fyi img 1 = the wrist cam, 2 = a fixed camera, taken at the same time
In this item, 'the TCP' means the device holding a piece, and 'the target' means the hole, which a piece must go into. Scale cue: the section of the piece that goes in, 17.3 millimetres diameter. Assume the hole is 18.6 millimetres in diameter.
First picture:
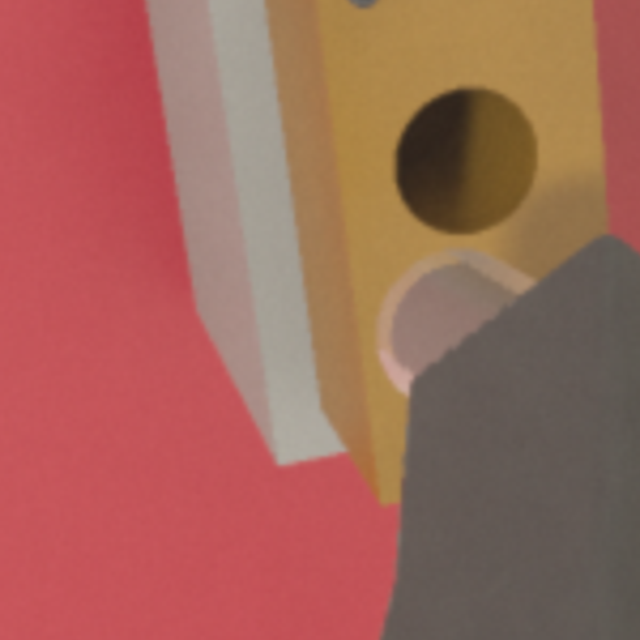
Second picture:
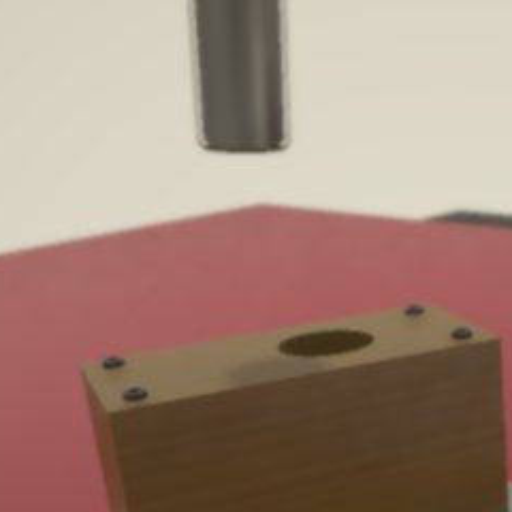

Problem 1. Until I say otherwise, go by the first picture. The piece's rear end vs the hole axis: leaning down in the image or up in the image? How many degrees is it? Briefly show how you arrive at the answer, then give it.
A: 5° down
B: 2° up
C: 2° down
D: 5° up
Tip at [451, 327]
10 mm back along its center line: [483, 349]
If it were straight, that would be at [479, 357]
The difference has a component of 7.6 px up in the image
At about 9.25 px/mm, that's 7.6 / 9.25 = 0.8 mm
Its rear end leans asin(0.8 / 10) = 5° that way, so its tip points down in the image
Answer: D
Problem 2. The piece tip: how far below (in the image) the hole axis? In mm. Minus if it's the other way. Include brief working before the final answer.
Tip at [451, 327], hole at [466, 162]
Gap along the axis ≈ 35.5 mm
Pushed straight in, it lands at [370, 237]
Its miss has a component of 68.8 px down in the image
Scale that way ≈ 7.88 px/mm
Offset = 68.8 / 7.88 = 8.7 mm
Answer: 8.7
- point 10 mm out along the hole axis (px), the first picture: [490, 181]
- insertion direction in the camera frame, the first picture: [-0.25, -0.36, 0.90]
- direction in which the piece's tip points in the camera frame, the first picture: [-0.30, -0.28, 0.91]
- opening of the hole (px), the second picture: [325, 342]
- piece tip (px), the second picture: [244, 147]
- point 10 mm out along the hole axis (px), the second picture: [319, 290]
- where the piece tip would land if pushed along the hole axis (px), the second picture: [269, 334]
